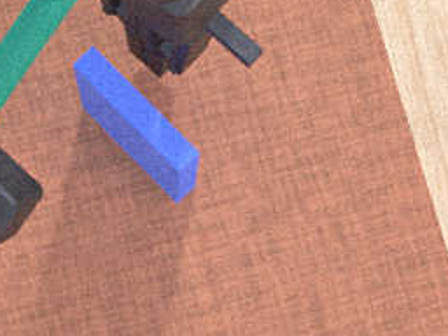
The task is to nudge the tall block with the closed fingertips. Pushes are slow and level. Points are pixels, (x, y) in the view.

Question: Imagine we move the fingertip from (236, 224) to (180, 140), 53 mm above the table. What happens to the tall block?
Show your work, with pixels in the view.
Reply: In the view, it goes mostly up.
The center of mass is at (137, 129). Projected to the push's height, it's at (136, 122).
The push's line passes right of the center of mass.
Pushing up, right of the center of mass, turns it counterclockwise.
Answer: It slides, and turns counterclockwise by about 5° (seen from above).
